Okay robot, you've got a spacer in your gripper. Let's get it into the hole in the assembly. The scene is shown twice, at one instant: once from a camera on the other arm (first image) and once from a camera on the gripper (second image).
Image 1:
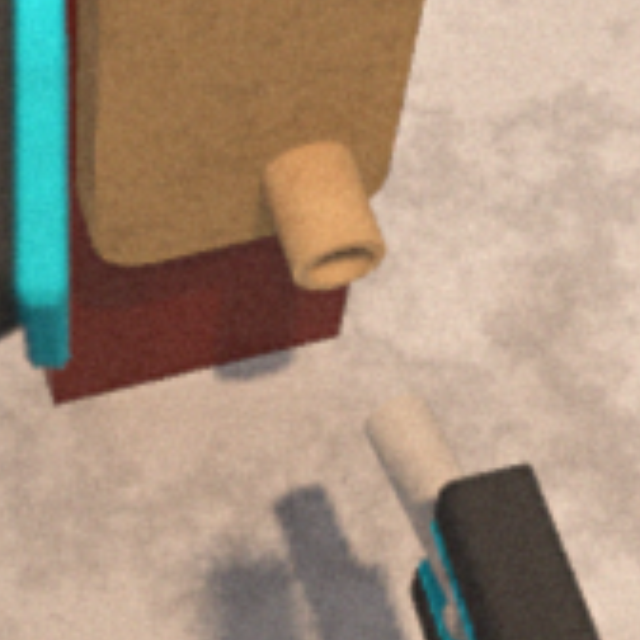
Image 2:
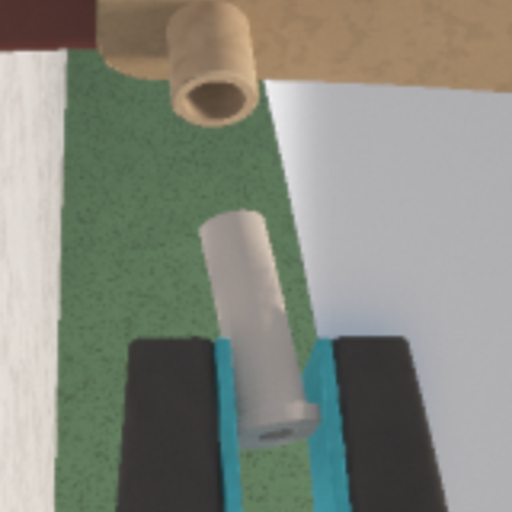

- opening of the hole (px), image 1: [341, 266]
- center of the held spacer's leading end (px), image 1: [395, 415]
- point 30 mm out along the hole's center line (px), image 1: [423, 493]
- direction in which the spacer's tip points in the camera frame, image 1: [-0.34, -0.71, 0.62]
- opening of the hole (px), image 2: [215, 101]
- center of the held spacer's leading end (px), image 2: [231, 226]
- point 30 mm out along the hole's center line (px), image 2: [232, 295]
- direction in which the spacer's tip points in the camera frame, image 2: [-0.15, -0.95, 0.28]
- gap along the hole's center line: 20.3 mm
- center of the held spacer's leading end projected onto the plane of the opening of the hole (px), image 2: [219, 101]
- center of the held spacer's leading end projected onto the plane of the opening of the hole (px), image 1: [341, 263]
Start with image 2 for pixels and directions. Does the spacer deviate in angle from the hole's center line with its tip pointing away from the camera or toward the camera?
toward
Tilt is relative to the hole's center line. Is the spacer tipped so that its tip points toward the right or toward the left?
Its tip points toward the left.
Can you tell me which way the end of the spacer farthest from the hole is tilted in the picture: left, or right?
Right
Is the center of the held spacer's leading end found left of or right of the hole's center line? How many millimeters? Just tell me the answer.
right, 0.6 mm
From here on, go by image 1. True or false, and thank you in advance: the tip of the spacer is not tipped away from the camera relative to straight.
False
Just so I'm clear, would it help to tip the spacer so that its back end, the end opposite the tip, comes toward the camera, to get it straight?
No
